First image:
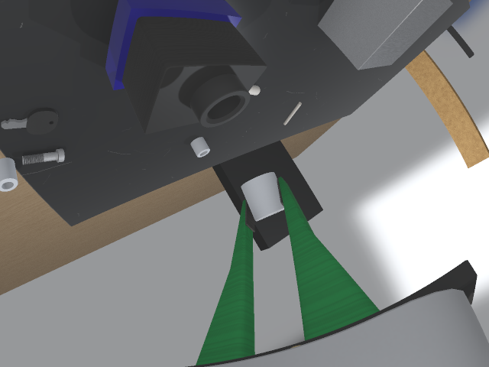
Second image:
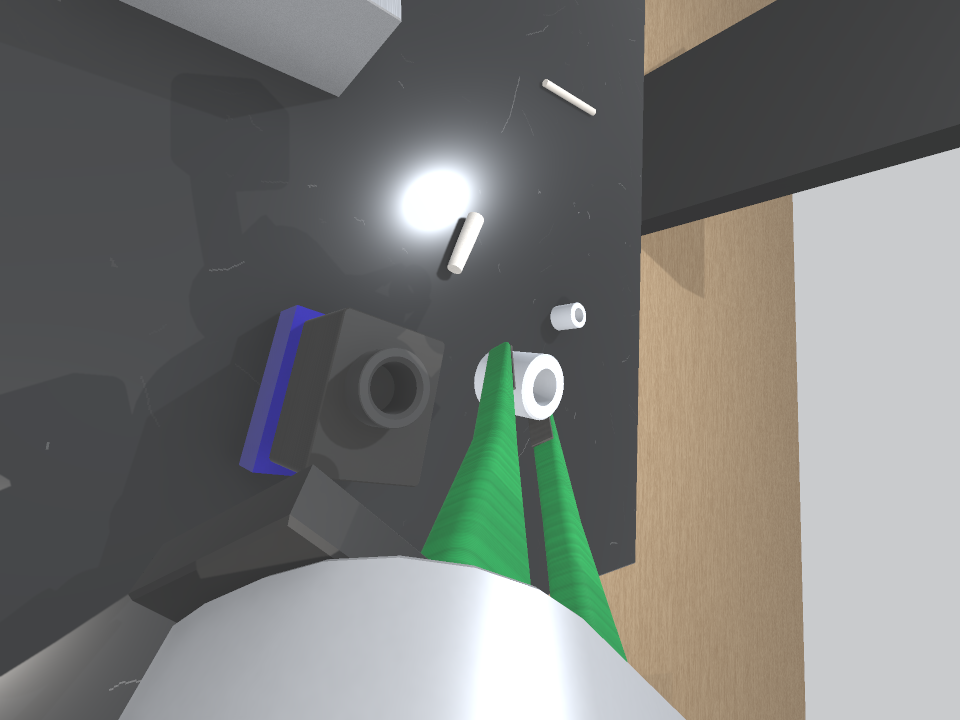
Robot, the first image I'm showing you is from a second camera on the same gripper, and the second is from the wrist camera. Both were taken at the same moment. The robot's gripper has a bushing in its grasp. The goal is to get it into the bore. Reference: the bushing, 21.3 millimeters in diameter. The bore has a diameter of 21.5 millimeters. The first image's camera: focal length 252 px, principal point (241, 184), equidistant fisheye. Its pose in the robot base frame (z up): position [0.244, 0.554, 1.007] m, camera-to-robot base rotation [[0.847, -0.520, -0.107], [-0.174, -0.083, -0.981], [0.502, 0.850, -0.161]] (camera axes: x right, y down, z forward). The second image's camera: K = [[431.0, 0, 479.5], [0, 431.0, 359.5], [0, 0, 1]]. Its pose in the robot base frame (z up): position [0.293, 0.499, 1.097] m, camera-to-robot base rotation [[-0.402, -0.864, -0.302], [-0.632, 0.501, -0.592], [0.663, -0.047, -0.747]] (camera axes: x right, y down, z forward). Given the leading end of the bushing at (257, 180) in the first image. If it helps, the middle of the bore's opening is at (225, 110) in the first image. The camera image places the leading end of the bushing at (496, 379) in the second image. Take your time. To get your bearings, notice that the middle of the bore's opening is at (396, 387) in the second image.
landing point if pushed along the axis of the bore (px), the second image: (429, 381)
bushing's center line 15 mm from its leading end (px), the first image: (267, 203)
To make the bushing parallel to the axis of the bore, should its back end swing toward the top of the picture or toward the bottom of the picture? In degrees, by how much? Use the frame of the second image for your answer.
7° up
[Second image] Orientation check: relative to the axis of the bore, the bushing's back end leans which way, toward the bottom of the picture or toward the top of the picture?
down
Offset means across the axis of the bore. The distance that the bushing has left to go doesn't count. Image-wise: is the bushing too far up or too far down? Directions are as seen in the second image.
Too far up
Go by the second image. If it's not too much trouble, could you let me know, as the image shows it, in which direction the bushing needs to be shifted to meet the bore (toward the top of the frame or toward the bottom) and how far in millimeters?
Toward the bottom of the frame, 2.7 mm
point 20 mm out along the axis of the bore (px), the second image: (425, 387)
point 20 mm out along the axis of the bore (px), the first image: (243, 138)
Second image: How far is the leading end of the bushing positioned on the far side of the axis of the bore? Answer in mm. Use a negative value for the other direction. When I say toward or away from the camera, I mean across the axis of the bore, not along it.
+15.7
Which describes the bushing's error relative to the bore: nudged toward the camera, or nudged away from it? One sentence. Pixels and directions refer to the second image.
It's nudged away from the camera.
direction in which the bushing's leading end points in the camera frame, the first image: [-0.39, -0.91, 0.18]
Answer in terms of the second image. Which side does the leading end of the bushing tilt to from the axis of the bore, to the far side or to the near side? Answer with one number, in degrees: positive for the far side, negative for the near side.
-2
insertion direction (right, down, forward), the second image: [-0.66, 0.05, 0.75]
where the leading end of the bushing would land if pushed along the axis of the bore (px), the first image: (223, 123)
